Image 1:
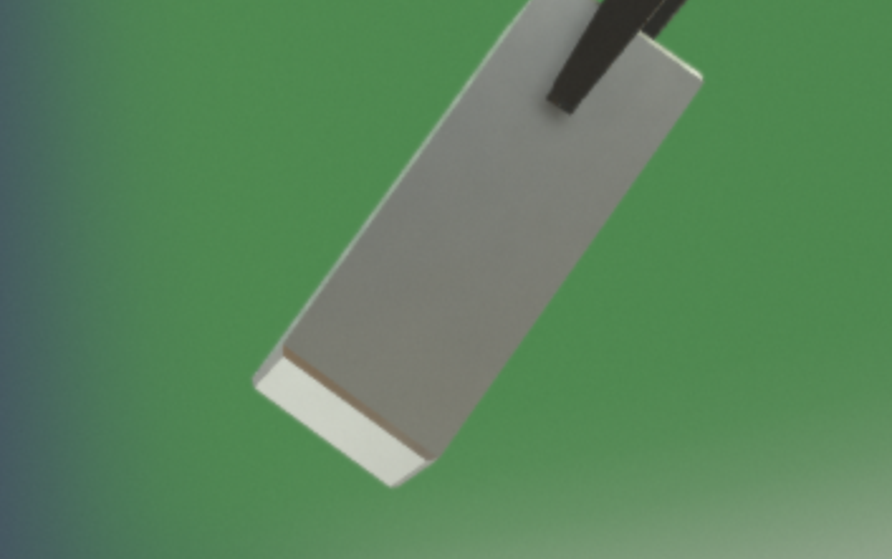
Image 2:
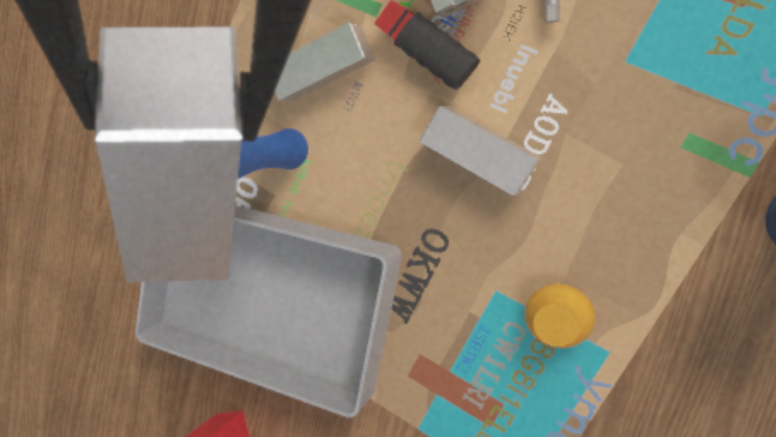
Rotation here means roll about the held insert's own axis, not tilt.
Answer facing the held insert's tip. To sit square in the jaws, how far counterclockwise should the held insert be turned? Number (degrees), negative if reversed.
6
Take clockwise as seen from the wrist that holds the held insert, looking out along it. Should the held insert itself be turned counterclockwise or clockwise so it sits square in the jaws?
Clockwise
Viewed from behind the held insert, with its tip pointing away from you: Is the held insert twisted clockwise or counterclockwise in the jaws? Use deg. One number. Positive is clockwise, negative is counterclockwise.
-6
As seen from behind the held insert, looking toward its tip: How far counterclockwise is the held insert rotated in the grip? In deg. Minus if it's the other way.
6
